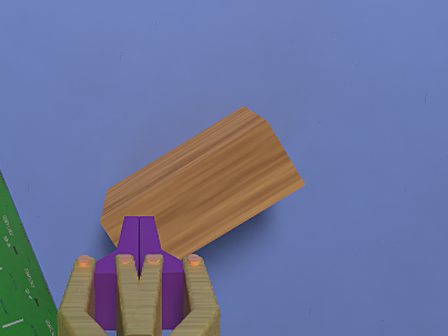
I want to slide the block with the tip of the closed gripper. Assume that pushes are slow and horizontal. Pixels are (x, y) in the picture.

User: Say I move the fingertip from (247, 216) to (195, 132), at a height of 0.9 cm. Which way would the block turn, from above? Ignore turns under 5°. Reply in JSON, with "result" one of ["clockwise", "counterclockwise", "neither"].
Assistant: {"result": "counterclockwise"}

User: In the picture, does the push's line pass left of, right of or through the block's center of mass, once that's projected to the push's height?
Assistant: Right of it

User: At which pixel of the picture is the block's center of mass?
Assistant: (196, 187)

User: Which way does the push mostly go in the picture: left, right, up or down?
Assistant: up
